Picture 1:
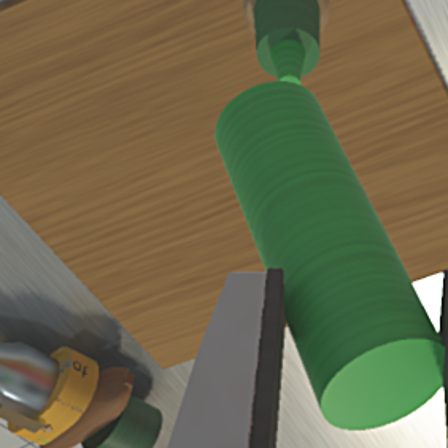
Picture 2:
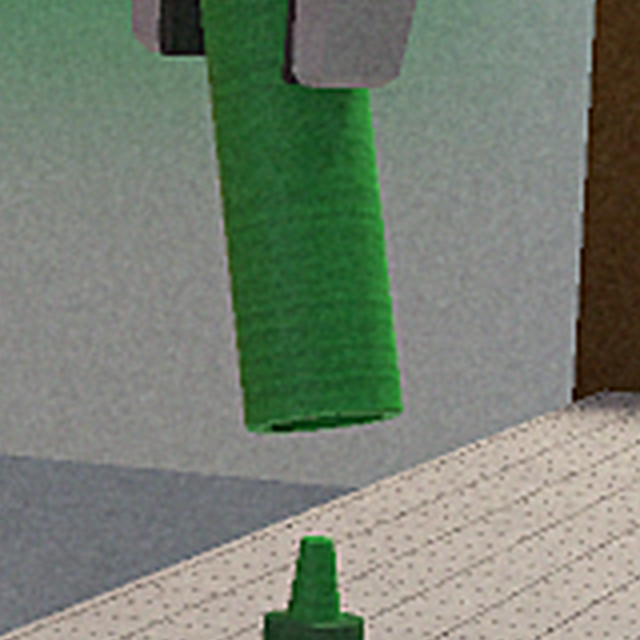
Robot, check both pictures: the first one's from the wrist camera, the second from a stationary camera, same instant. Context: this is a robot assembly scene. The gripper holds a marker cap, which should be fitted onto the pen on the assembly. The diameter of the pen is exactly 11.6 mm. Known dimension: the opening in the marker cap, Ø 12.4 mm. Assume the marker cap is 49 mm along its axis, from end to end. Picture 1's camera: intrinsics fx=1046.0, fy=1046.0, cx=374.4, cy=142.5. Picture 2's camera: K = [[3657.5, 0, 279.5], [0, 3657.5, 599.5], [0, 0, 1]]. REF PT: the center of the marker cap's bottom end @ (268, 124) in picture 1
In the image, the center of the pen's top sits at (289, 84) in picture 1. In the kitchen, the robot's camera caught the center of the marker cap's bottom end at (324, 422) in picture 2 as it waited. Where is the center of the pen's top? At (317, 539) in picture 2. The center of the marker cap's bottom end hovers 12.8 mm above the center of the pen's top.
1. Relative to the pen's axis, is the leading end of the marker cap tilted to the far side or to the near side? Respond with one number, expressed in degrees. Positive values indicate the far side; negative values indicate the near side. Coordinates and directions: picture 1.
-1

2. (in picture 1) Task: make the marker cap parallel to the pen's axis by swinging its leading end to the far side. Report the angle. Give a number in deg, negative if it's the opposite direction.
1

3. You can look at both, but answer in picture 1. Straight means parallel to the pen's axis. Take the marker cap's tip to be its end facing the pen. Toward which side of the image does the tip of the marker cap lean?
Left

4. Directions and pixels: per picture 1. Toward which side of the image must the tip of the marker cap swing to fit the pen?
Right

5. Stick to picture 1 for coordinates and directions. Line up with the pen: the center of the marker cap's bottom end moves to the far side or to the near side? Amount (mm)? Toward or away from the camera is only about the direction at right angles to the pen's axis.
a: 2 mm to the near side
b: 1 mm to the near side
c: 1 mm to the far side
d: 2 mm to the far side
d

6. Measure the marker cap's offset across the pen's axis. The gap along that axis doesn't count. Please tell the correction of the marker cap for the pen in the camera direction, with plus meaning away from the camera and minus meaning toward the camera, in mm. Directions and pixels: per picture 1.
+2 mm

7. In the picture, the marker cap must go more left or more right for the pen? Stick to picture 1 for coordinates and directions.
More right

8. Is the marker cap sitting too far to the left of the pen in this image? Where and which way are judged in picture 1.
Yes
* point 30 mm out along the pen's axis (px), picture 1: (293, 216)
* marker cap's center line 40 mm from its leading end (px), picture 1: (361, 328)
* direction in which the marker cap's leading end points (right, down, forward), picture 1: [-0.35, -0.63, 0.69]
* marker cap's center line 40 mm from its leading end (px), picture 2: (283, 36)
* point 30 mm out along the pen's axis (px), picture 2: (330, 250)
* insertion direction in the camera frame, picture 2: [-0.04, 0.98, 0.18]
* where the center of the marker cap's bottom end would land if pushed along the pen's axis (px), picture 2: (319, 545)
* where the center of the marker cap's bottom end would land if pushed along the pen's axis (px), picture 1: (267, 72)

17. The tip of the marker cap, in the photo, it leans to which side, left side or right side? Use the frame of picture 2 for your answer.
right
